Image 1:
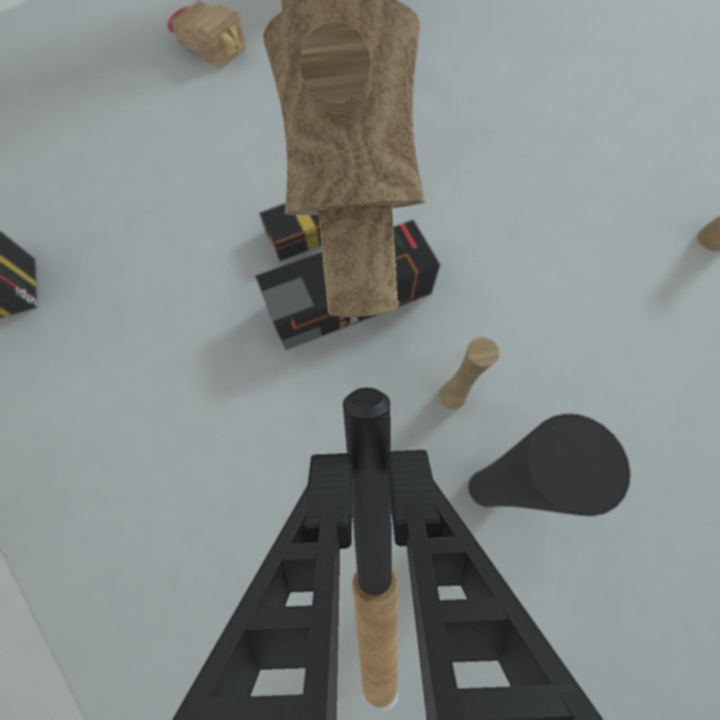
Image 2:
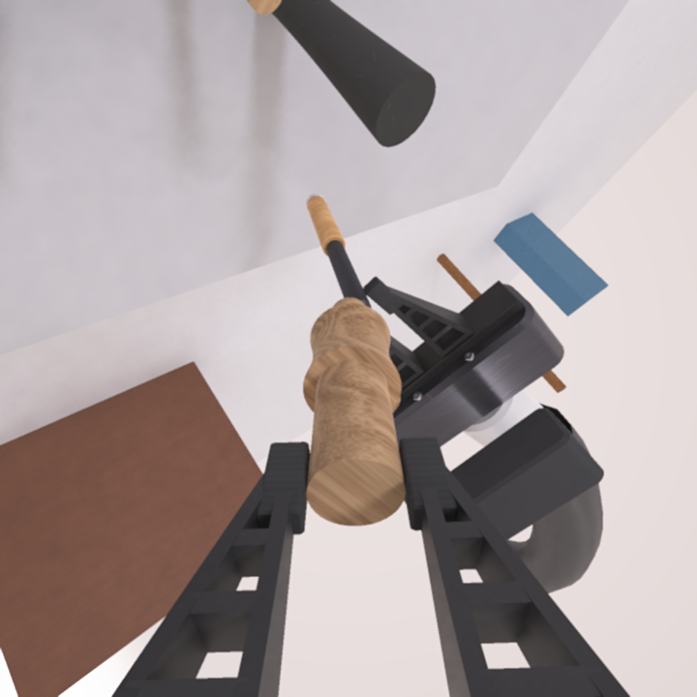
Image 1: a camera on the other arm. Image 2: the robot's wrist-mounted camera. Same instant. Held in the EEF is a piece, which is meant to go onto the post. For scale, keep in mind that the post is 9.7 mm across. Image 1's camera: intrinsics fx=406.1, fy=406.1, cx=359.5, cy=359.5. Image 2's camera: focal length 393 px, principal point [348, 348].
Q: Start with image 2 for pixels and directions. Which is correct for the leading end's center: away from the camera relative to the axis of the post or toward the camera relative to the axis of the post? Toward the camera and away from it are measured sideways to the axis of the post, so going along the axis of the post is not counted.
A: toward

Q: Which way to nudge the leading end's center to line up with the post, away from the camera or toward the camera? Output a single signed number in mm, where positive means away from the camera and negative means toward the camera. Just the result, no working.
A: 11

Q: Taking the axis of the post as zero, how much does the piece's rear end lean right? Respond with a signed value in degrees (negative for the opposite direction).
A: -7

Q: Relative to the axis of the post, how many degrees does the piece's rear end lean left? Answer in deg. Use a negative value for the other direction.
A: 7

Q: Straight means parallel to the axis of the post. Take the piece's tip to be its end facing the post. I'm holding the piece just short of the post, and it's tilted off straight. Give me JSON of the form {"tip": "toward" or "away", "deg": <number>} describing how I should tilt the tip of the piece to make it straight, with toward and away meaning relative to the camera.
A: {"tip": "toward", "deg": 12}

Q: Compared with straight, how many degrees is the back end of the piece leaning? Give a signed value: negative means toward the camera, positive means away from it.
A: -12°

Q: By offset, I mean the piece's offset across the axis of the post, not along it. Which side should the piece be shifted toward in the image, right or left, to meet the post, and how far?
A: Right, 5 mm
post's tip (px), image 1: [366, 396]
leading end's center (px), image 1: [362, 310]
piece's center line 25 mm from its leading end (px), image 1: [352, 180]
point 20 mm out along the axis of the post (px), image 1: [361, 304]
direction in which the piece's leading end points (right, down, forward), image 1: [0.08, 0.95, 0.29]
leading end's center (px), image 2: [349, 314]
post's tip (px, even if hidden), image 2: [361, 311]
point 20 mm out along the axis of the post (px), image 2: [373, 340]
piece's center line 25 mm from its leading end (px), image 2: [350, 347]
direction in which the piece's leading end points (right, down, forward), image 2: [-0.01, -0.50, 0.86]
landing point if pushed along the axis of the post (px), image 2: [342, 296]
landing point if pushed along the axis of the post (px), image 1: [365, 365]

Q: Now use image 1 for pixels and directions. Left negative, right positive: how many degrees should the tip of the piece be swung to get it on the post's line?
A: -2°

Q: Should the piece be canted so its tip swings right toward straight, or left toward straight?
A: Left
